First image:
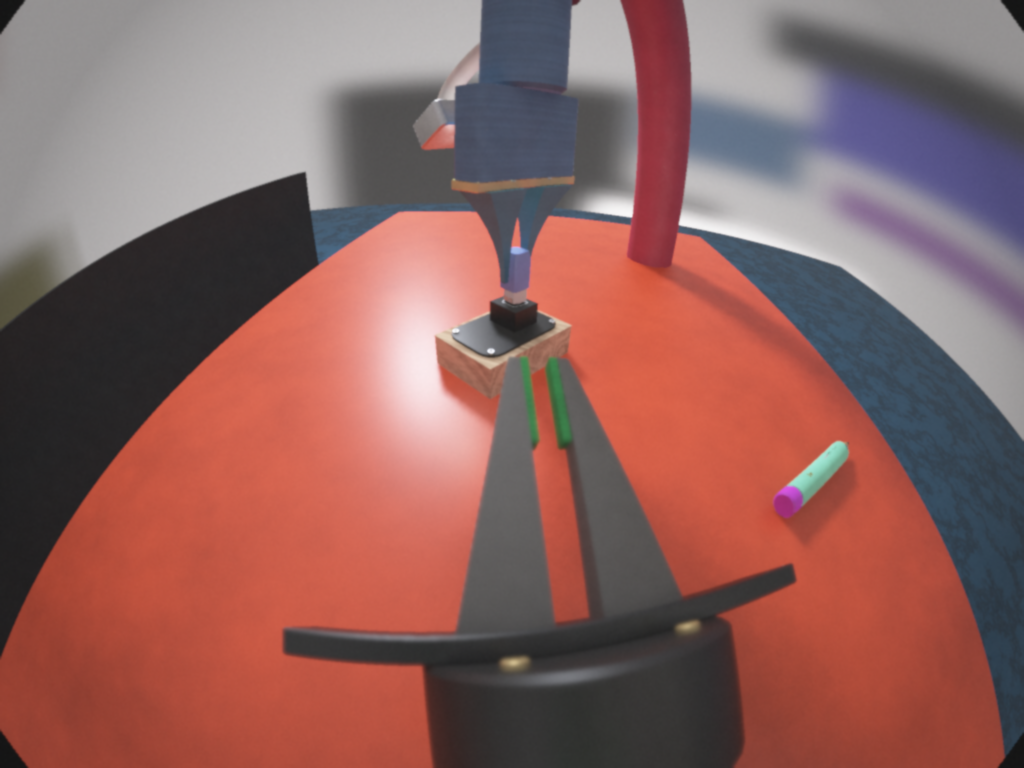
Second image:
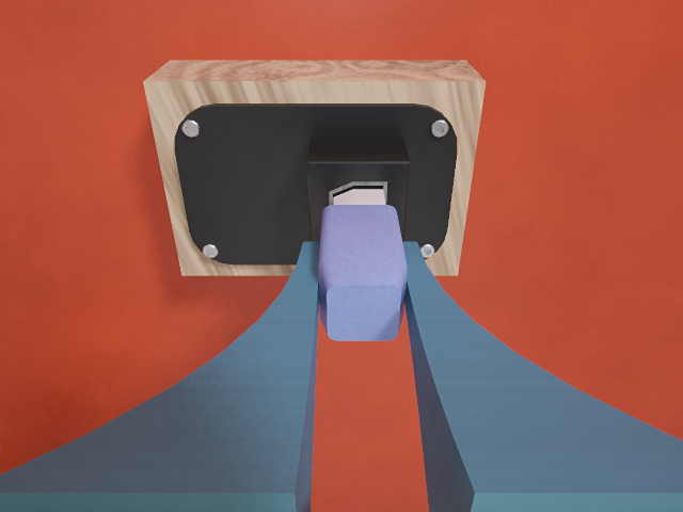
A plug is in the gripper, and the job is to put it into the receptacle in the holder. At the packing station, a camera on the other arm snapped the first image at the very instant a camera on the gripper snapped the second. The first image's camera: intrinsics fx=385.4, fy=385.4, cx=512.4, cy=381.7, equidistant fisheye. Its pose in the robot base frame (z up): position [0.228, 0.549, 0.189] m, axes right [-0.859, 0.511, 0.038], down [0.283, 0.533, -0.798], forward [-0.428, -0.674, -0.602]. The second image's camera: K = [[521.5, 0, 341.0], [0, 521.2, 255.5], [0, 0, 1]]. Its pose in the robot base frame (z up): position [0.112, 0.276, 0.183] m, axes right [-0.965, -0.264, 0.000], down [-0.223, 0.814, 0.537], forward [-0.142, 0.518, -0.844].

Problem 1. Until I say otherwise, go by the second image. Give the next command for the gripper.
It's lined up and straight, so guide it straight in.
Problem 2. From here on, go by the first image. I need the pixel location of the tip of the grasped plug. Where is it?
(513, 299)
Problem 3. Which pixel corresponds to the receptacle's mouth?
(513, 301)
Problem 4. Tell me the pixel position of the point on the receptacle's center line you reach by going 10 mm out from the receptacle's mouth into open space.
(514, 289)
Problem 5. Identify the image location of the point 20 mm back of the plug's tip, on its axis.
(515, 274)
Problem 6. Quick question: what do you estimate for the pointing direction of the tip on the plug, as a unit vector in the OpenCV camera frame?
[-0.04, 0.79, 0.61]
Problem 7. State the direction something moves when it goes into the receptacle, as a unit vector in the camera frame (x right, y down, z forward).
[-0.04, 0.80, 0.60]
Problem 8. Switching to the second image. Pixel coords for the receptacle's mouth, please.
(357, 212)
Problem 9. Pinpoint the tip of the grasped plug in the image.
(357, 215)
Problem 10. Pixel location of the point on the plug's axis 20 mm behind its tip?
(360, 260)
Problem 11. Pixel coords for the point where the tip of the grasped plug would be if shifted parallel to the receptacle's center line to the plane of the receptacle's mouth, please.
(357, 212)
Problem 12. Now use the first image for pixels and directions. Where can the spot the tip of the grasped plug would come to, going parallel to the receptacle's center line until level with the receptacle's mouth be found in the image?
(513, 301)
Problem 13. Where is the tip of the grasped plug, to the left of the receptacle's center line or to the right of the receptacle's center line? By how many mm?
left, 0.1 mm
